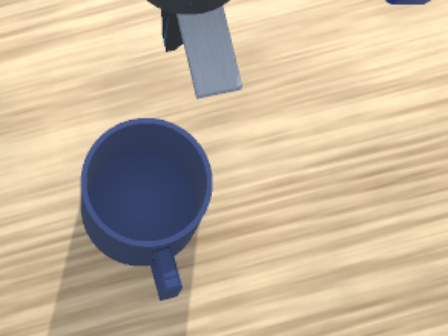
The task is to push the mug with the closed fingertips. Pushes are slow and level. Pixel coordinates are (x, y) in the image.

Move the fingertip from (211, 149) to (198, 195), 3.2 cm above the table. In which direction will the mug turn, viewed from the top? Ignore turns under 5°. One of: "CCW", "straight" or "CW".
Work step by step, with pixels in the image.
In the image, it goes mostly down.
The center of mass is at (145, 205).
The push's line passes right of the center of mass.
Pushing down, right of the center of mass, turns it clockwise.
Answer: CW
